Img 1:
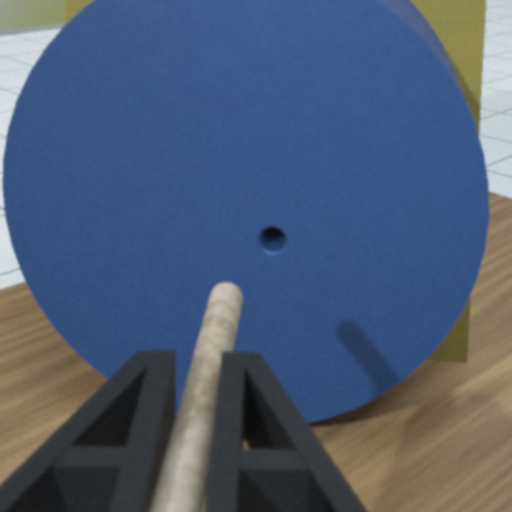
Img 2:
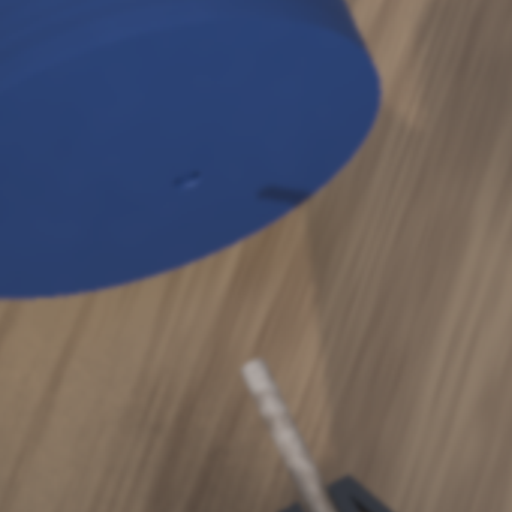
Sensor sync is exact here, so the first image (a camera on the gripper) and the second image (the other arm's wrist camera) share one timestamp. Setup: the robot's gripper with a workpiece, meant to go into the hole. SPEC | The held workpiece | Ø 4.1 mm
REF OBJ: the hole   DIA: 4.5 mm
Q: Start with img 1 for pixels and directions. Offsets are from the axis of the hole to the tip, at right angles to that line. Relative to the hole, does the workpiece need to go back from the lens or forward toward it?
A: Back from the lens, 7.9 mm.

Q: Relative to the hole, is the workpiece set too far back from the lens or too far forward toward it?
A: Too far forward toward the lens, 7.9 mm.

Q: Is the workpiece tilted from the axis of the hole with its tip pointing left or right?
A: left

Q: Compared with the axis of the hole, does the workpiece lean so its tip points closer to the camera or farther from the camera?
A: farther

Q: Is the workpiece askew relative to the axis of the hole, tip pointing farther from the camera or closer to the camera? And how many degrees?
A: farther, 4.7°
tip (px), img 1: x=226, y=298
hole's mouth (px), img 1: x=272, y=240
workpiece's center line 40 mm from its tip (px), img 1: x=178, y=500
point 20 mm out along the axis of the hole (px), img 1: x=256, y=294
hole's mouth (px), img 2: x=187, y=180
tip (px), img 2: x=252, y=366
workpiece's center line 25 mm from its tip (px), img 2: x=320, y=506
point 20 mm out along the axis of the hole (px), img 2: x=226, y=280
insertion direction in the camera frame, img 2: [-0.37, -0.87, 0.34]
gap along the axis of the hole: 38.4 mm
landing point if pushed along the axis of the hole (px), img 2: x=173, y=161
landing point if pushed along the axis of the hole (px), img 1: x=265, y=192
